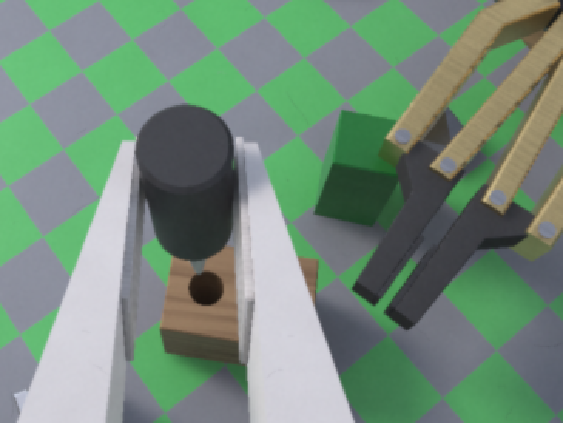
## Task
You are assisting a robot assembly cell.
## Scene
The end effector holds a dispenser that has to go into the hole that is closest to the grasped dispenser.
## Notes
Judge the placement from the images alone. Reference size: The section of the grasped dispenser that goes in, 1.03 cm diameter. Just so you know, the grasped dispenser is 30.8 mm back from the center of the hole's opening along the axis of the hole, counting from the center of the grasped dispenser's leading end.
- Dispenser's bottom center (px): (198, 270)
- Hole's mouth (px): (206, 288)
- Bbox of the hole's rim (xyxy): [188, 270, 223, 305]
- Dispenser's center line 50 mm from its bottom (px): (190, 201)
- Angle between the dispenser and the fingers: 67°
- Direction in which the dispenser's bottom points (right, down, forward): [0.07, 0.47, 0.88]
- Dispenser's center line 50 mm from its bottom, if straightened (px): (198, 202)
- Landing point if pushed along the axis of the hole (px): (199, 299)
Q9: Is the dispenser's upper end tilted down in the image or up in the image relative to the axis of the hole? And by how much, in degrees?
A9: 0°
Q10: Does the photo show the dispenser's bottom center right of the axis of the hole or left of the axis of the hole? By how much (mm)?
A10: Left, 2.2 mm
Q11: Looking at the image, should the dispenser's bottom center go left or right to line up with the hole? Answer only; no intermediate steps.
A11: Right
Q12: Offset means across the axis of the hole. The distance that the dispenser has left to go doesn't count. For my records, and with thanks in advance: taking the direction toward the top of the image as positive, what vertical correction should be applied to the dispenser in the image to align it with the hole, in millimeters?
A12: +3.4 mm
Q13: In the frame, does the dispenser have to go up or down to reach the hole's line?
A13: It has to go up in the frame.
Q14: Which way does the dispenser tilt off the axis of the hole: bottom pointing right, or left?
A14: Right
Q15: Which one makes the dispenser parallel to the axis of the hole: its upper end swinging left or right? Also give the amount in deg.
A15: Right, 2°
